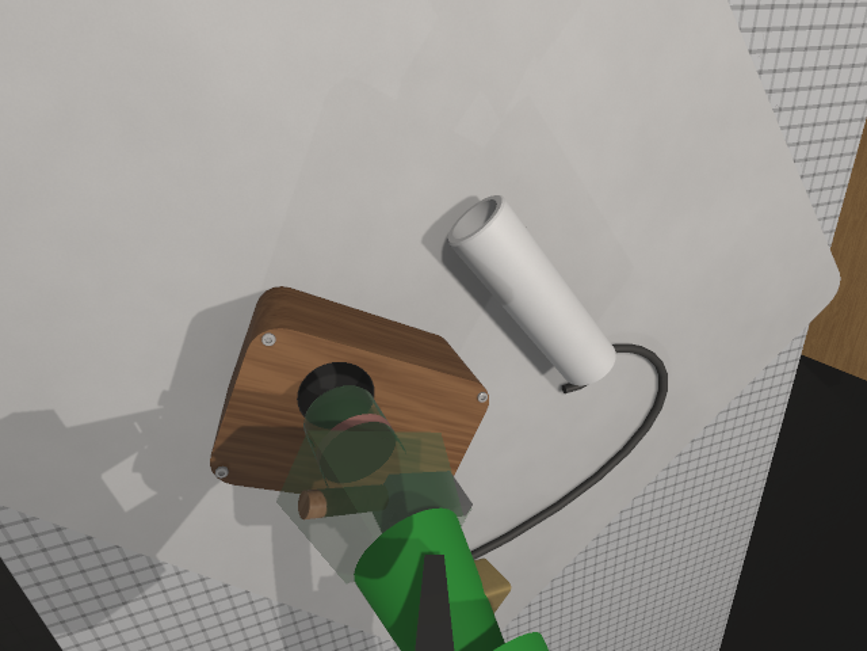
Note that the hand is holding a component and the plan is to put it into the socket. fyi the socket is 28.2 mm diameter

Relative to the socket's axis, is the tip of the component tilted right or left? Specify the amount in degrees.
11° left

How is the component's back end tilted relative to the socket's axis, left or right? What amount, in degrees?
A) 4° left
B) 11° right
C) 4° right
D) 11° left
B

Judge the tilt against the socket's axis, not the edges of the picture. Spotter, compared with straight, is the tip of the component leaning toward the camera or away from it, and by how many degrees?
Toward the camera, 13°

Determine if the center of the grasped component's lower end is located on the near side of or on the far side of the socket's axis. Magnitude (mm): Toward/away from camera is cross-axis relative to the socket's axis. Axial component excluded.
0.3 mm to the far side

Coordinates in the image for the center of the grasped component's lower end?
(339, 413)

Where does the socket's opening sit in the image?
(336, 396)

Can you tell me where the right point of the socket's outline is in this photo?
(373, 388)

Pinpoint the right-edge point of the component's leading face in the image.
(371, 401)

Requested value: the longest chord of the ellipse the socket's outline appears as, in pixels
76

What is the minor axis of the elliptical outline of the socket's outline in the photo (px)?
64

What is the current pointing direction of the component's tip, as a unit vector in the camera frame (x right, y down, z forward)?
[-0.48, -0.50, 0.72]

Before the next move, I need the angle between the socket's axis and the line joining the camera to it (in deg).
30

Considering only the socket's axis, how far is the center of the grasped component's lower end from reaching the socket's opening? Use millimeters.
11.8 mm

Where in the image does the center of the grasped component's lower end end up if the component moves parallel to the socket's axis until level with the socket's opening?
(336, 397)

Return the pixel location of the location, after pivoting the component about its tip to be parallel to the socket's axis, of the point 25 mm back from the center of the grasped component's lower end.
(347, 457)
